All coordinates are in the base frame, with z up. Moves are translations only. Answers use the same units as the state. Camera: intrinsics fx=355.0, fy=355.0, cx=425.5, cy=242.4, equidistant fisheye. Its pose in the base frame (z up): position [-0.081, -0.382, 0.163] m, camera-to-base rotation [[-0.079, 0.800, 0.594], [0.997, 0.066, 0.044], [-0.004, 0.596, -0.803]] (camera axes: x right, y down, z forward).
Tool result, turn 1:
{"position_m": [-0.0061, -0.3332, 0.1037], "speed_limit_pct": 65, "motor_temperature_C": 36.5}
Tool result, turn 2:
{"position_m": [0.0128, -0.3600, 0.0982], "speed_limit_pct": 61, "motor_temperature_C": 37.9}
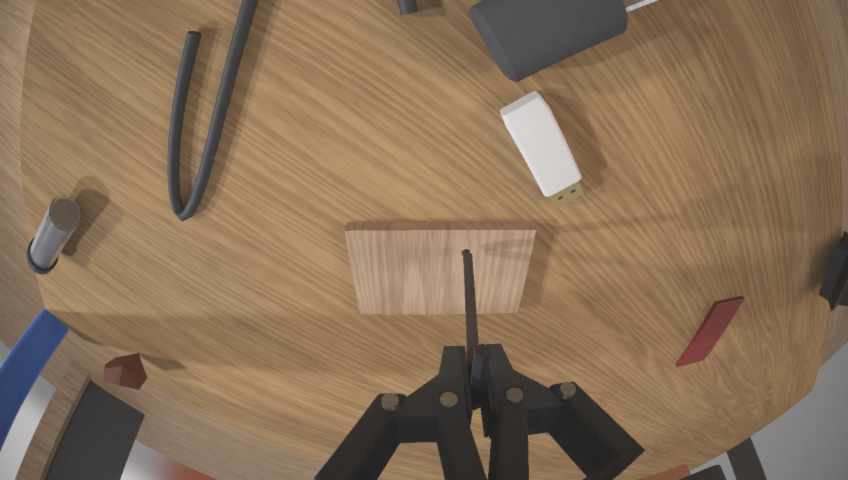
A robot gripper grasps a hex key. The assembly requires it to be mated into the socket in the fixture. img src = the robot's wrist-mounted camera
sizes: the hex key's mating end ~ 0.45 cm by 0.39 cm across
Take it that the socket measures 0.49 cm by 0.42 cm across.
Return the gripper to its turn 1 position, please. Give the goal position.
[-0.0061, -0.3332, 0.1037]
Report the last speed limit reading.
61%
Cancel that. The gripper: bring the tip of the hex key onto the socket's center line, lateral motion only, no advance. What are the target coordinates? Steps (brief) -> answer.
Now at [0.0128, -0.3600, 0.0982]
Move by [0.0024, 0.0001, 0.0000]
x: 0.0128 + 0.0024 = 0.0152
y: -0.3600 + 0.0001 = -0.3599
z: 0.0982 + 0.0000 = 0.0982
Answer: [0.0152, -0.3599, 0.0982]
